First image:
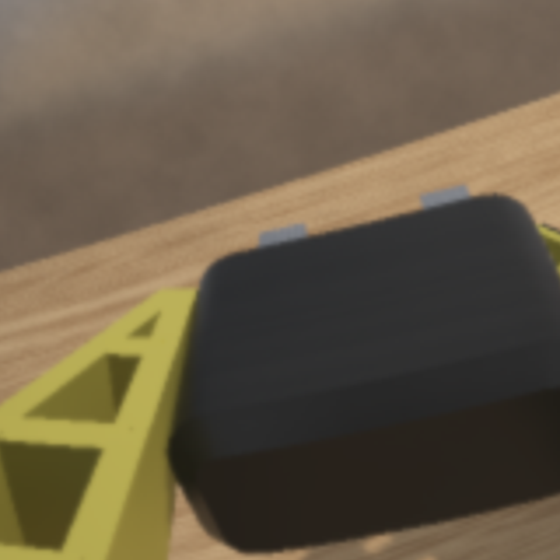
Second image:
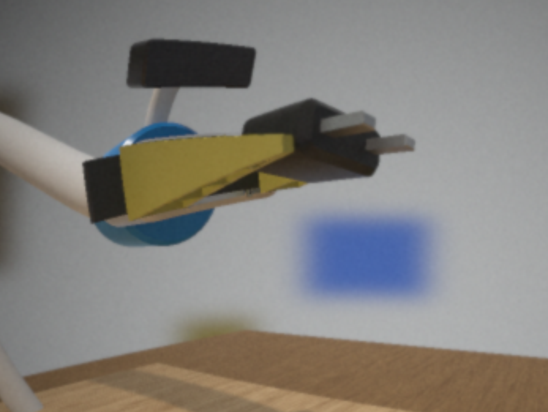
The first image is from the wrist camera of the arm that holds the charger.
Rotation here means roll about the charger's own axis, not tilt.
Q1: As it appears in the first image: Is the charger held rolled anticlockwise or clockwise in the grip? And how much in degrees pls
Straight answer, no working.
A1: anticlockwise, 15 degrees

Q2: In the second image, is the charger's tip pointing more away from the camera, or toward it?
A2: toward
